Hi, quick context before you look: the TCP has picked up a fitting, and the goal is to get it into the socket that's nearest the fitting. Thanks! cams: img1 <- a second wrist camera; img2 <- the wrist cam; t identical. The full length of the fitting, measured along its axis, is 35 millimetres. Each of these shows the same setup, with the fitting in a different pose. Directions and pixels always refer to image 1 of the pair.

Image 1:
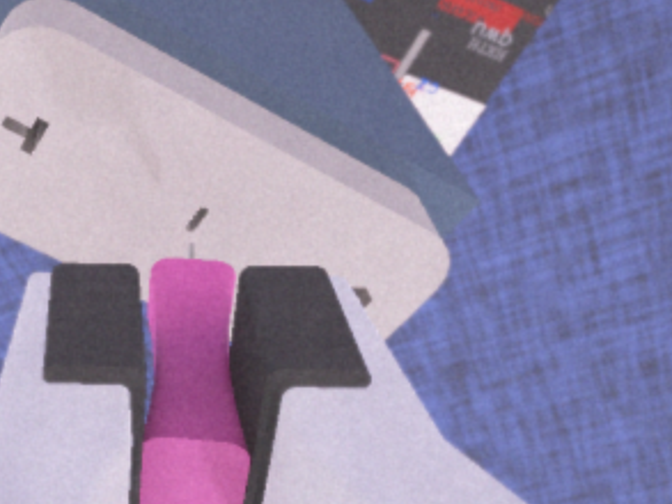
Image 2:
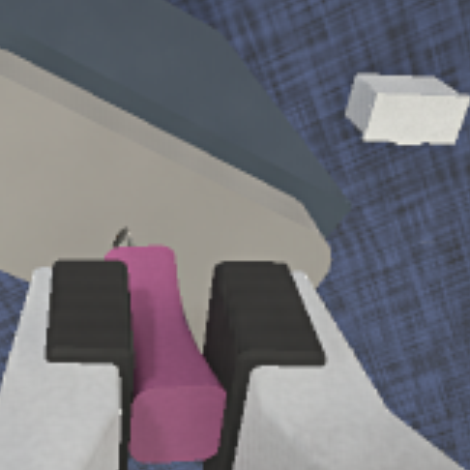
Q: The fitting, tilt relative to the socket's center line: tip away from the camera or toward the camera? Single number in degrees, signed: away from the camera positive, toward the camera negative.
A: -1
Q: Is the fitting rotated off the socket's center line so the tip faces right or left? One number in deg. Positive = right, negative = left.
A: 3
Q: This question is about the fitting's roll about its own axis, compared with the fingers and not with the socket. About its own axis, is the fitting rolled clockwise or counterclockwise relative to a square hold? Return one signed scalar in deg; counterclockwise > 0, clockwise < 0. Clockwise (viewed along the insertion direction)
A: 0
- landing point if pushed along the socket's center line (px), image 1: [188, 231]

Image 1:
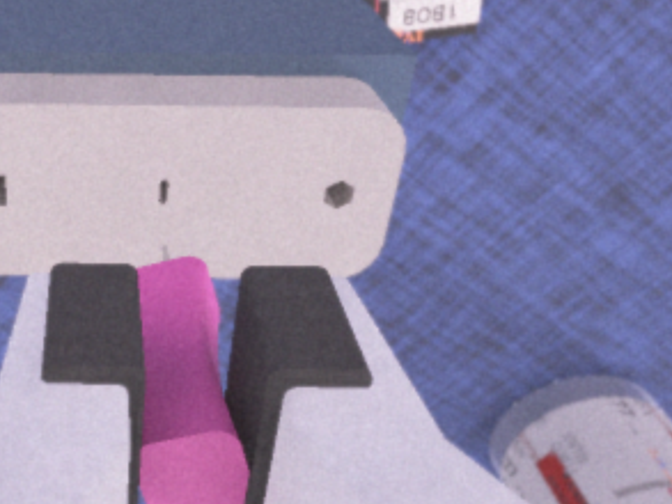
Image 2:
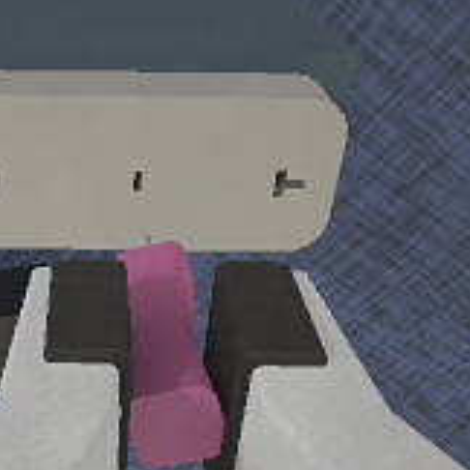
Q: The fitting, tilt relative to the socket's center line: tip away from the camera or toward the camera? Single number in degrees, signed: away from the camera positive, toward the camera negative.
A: 0
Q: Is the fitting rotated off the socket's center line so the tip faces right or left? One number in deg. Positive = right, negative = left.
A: 0
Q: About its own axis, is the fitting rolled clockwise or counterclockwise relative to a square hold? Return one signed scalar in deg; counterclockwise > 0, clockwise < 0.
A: 17
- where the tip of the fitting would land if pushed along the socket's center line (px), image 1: [158, 188]

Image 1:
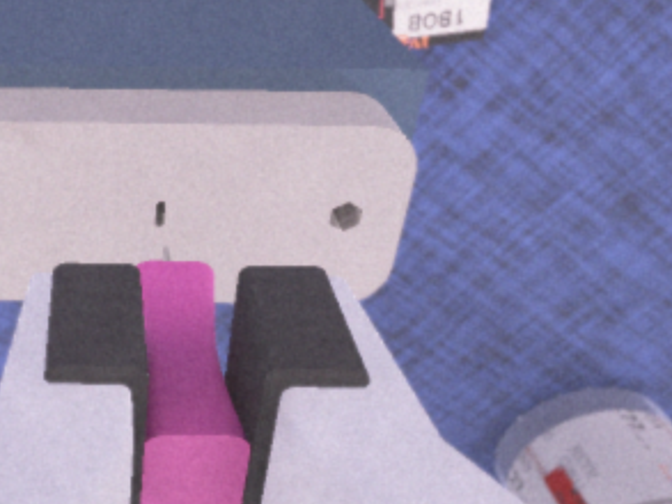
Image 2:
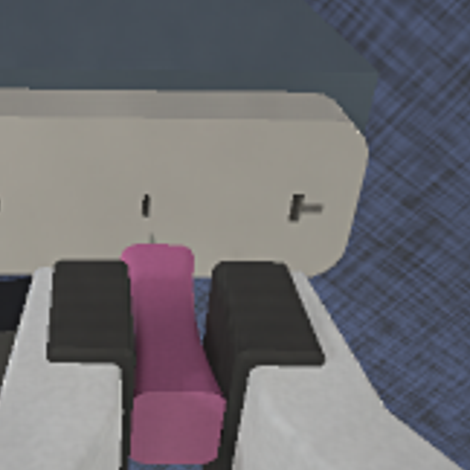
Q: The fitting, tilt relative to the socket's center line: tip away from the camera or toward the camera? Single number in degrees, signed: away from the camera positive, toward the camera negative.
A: 0
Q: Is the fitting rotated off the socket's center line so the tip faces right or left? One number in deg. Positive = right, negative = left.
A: 0
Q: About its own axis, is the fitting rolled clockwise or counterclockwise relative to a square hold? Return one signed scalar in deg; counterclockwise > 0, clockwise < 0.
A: 0
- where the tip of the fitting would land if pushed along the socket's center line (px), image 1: [160, 214]
